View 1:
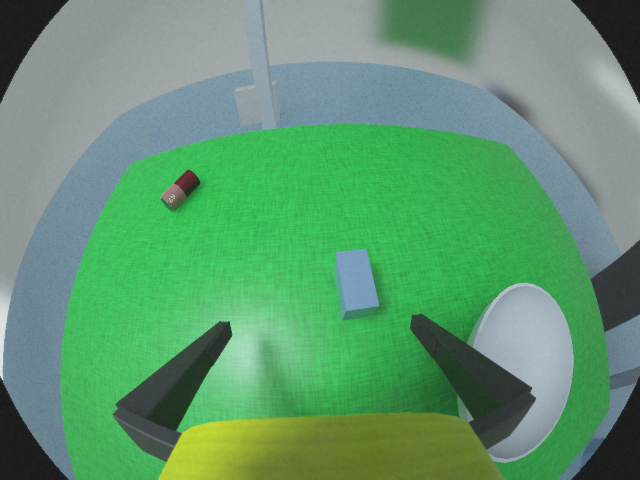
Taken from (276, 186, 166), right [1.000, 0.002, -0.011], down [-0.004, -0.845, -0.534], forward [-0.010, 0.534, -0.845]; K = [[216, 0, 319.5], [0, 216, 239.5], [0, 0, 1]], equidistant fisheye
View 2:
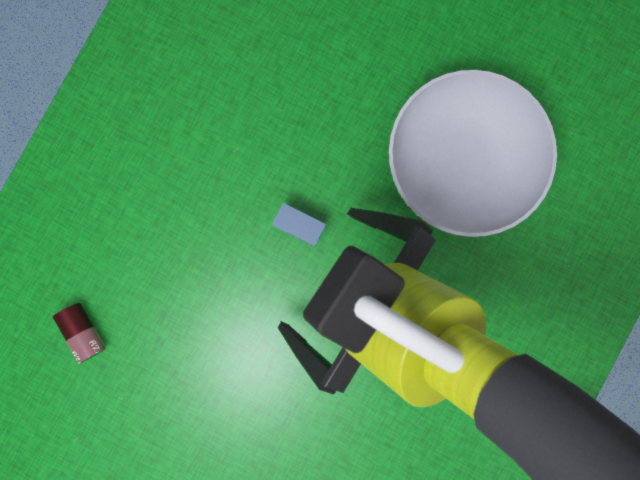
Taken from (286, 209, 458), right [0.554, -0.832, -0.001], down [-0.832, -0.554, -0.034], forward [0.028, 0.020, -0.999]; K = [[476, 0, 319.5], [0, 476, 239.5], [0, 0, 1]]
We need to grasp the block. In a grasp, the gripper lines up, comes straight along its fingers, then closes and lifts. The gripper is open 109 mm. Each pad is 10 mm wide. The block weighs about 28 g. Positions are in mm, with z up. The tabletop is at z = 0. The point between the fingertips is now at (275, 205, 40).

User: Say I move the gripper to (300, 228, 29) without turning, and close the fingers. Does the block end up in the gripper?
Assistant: Yes.

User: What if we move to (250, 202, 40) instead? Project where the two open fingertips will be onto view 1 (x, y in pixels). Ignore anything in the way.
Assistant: (196, 327) and (371, 330)

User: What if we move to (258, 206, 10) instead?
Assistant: (225, 331) and (372, 329)
